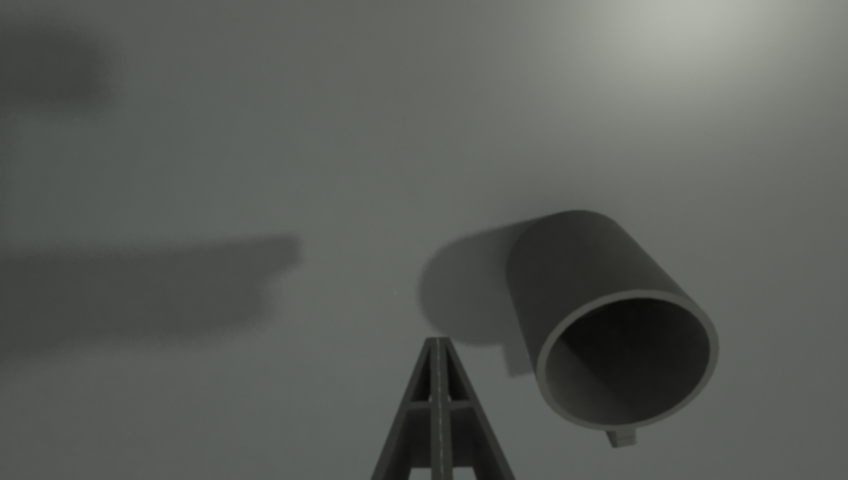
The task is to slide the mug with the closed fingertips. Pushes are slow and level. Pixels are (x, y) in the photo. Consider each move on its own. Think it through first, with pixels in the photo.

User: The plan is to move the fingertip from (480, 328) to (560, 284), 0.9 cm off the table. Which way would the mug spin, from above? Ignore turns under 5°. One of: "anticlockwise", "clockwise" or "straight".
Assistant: Center of mass: (590, 312)
Looking along the push, its line passes 0.6 cm left of the center of mass.
Pushing on the left turns it clockwise.
Answer: clockwise

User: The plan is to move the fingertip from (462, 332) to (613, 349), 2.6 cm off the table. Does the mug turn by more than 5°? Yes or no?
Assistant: Center of mass: (590, 312)
Looking along the push, its line passes 2.8 cm right of the center of mass.
Pushing on the right turns it counterclockwise.
Answer: Yes

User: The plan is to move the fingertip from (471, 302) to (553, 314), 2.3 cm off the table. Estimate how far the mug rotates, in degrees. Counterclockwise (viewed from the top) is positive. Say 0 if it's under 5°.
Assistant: Center of mass: (590, 312)
Looking along the push, its line passes 1.2 cm right of the center of mass.
Pushing on the right turns it counterclockwise.
Answer: 7

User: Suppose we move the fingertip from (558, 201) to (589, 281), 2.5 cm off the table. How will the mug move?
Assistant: Center of mass: (590, 312)
Looking along the push, its line passes 0.6 cm left of the center of mass.
Pushing on the left turns it clockwise.
Answer: It slides, and turns clockwise by about 20° (seen from above).

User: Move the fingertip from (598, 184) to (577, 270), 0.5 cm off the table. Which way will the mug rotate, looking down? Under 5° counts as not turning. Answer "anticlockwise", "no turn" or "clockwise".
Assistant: Center of mass: (590, 312)
Looking along the push, its line passes 0.1 cm left of the center of mass.
That leaves almost no lever to turn it.
Answer: no turn

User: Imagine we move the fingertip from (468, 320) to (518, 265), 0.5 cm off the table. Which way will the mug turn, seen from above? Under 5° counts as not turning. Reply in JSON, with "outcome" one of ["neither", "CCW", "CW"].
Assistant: Center of mass: (590, 312)
Looking along the push, its line passes 3.3 cm left of the center of mass.
Pushing on the left turns it clockwise.
Answer: {"outcome": "CW"}

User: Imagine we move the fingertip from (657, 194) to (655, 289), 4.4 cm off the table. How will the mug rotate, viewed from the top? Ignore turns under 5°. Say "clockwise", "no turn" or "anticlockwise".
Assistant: Center of mass: (590, 312)
Looking along the push, its line passes 2.9 cm left of the center of mass.
Pushing on the left turns it clockwise.
Answer: clockwise
